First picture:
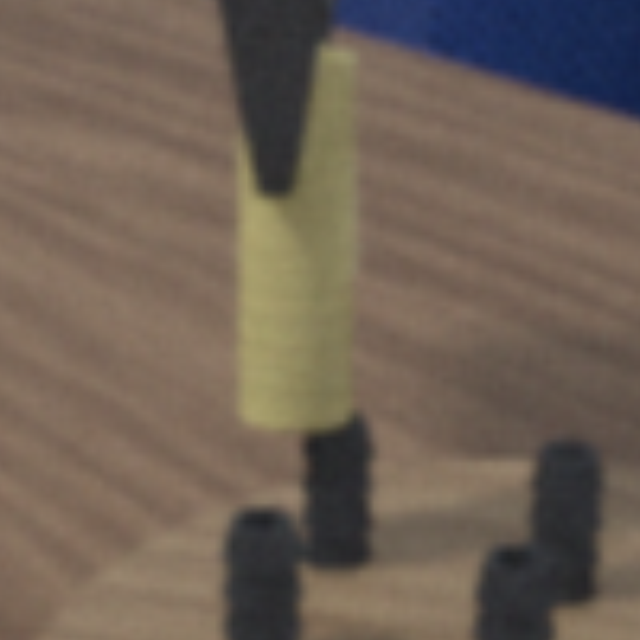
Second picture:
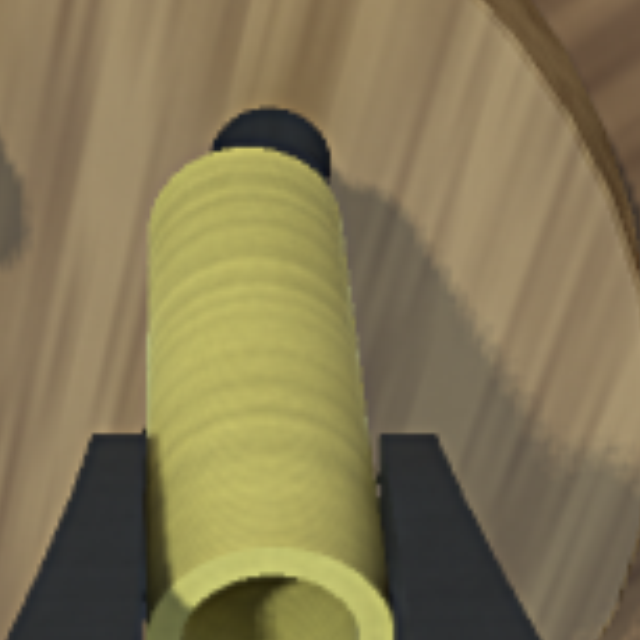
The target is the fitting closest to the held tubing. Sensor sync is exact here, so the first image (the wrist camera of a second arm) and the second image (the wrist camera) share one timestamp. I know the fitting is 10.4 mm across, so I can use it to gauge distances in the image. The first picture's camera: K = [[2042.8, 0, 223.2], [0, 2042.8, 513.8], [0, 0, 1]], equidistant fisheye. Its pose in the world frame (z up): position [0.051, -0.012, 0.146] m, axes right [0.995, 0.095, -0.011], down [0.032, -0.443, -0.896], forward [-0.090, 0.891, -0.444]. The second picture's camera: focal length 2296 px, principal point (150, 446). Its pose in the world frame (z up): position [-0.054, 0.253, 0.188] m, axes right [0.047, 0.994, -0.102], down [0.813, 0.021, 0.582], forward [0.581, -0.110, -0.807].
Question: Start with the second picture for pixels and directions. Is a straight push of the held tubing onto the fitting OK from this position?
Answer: Not yet. Tilt the held tubing's back end 5.7° left, pivoting on its leading end. Move the held tubing 0.13 cm right and 0.56 cm farther from the camera. Then slide it straight on.
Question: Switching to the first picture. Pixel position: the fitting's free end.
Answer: (338, 420)
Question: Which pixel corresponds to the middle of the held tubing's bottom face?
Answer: (295, 415)
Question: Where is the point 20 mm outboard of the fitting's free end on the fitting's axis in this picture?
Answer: (340, 280)
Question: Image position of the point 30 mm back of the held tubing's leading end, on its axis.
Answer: (297, 196)
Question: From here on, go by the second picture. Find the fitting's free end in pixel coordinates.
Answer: (254, 290)
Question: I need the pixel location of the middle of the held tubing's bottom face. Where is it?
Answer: (245, 231)
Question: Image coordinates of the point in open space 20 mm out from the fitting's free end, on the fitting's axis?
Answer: (236, 439)
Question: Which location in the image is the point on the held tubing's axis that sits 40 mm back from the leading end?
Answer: (264, 556)
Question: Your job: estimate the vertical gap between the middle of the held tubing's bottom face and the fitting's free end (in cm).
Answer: 0.08 cm
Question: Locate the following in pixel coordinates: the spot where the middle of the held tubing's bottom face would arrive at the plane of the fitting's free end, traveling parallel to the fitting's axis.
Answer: (245, 226)
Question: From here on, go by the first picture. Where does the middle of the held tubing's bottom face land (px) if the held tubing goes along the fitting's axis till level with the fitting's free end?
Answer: (295, 420)
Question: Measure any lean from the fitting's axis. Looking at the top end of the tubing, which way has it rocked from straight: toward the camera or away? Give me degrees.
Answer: Away from the camera, 5.7°
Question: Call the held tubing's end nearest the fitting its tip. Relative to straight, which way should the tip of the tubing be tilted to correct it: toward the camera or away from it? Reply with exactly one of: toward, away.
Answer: away
